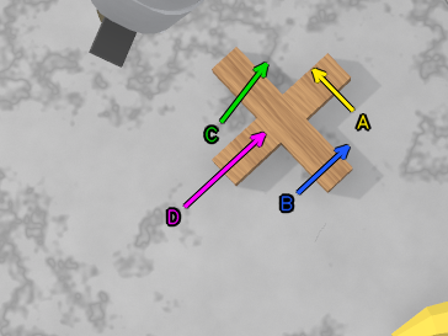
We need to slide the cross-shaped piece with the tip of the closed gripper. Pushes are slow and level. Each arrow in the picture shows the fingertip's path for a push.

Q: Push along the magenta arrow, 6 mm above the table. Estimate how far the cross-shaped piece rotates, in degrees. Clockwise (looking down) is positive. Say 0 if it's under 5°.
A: 0
